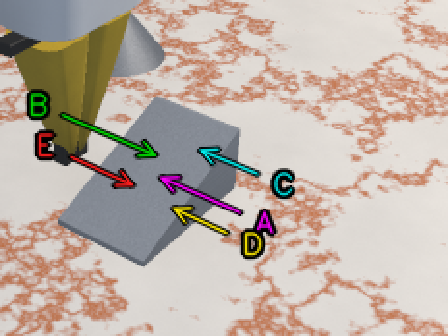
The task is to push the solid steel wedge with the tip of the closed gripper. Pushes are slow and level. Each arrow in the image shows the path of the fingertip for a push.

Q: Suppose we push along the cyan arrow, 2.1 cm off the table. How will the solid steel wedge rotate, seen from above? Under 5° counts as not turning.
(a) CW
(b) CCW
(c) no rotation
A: b
